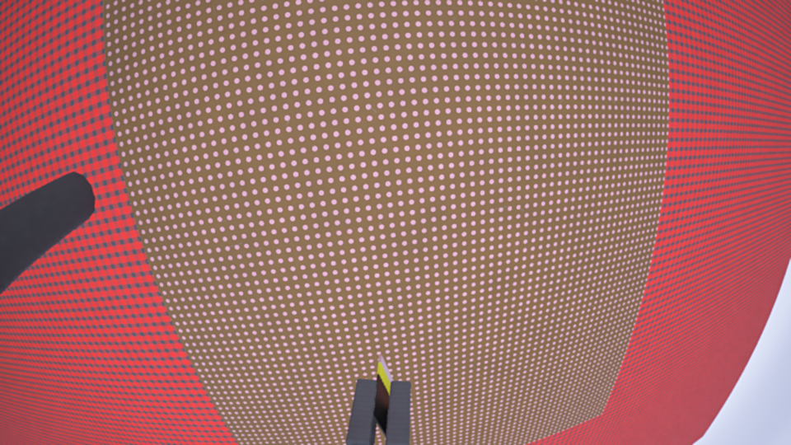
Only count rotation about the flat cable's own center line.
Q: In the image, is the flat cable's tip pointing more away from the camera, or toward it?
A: away
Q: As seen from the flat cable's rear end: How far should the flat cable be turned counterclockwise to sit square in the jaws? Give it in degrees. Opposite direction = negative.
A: -18
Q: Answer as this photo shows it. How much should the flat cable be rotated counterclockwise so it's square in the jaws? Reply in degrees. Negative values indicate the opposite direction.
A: -18
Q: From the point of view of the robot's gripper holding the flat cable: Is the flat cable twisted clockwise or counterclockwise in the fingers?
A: counterclockwise
